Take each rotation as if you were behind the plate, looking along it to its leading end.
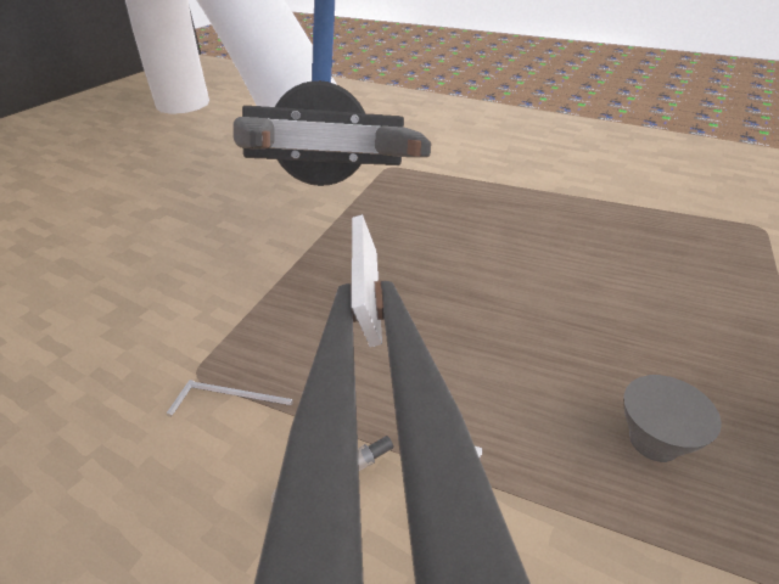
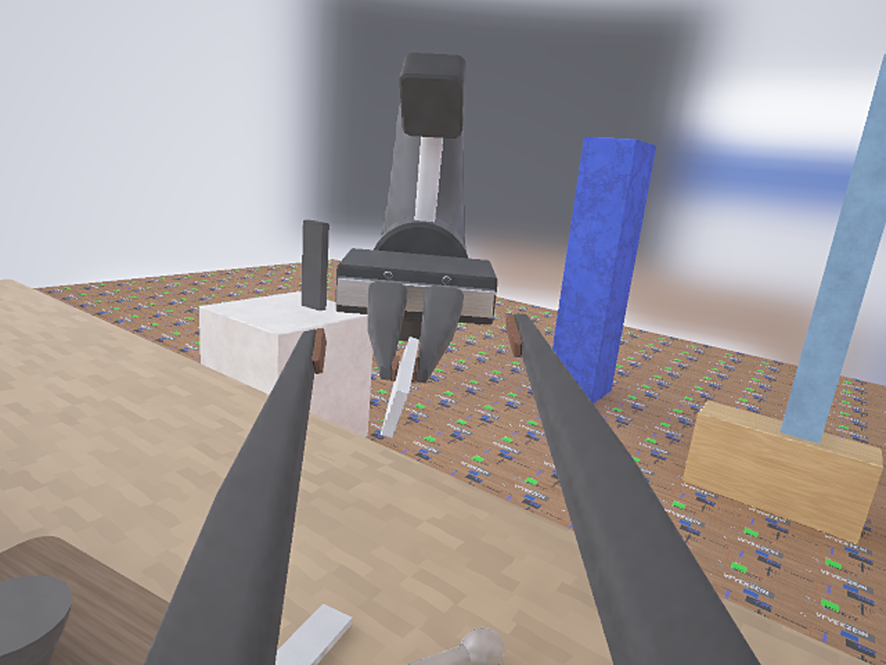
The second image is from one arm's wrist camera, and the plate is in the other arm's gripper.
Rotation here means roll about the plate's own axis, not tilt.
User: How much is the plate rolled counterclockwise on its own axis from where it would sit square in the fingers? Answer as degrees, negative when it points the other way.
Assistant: 15
